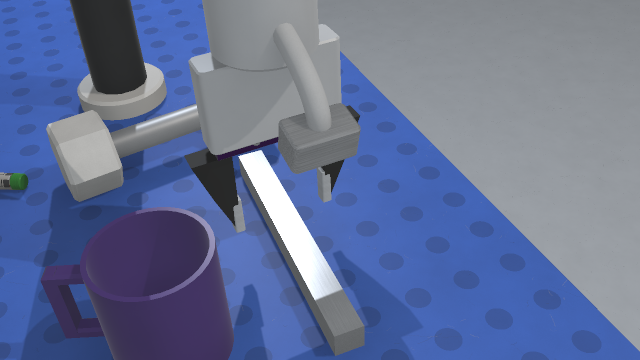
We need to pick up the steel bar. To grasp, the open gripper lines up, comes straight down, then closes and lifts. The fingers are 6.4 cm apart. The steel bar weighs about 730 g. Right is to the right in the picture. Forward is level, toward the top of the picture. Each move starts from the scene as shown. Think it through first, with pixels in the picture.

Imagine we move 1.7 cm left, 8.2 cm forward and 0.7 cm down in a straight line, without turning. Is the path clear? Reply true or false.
Path of the gripper's tip: (282, 212) to (268, 156)
Height above the table: 3.3 cm to 2.6 cm
Nothing is in the way.
Answer: true

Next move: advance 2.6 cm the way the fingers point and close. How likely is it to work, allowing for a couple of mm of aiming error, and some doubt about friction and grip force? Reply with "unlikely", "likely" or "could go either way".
Open fingertips: (247, 251) and (322, 224)
Their height above the table: 0.7 cm
Way in: clear.
The fingers overlap it by 1.3 cm from their tips.
Width at the pads: 2.1 cm
Once gripped, the pads press on it head-on.
Weight: about 730 g
Center of mass: (292, 237), 0.7 cm horizontally from the middle of where it's gripped
The pads can hold that.
Answer: likely

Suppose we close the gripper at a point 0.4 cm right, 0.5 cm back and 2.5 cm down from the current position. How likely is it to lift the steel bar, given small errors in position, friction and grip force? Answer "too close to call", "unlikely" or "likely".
Open fingertips: (252, 255) and (327, 228)
Their height above the table: 0.7 cm
Way in: clear.
The fingers overlap it by 1.3 cm from their tips.
Width at the pads: 2.1 cm
Once gripped, the pads press on it head-on.
Weight: about 730 g
Center of mass: (292, 237), 0.0 cm horizontally from the middle of where it's gripped
The pads can hold that.
Answer: likely

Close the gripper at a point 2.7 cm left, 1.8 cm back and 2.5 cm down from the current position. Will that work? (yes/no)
Open fingertips: (209, 268) and (287, 239)
Their height above the table: 0.8 cm
Way in: a finger hits the steel bar at (284, 224).
Answer: no

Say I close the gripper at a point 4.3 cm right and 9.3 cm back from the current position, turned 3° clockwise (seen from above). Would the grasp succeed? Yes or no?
Open fingertips: (296, 321) and (386, 289)
Their height above the table: 3.3 cm
Way in: clear.
Between the pads: nothing. They close 1.3 cm short of it.
Answer: No

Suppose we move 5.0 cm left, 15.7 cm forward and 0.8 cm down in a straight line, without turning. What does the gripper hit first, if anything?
Path of the gripper's tip: (282, 212) to (238, 111)
Height above the table: 3.3 cm to 2.4 cm
After 14.9 cm, a finger hits the dumbbell at (198, 124).
Answer: The dumbbell
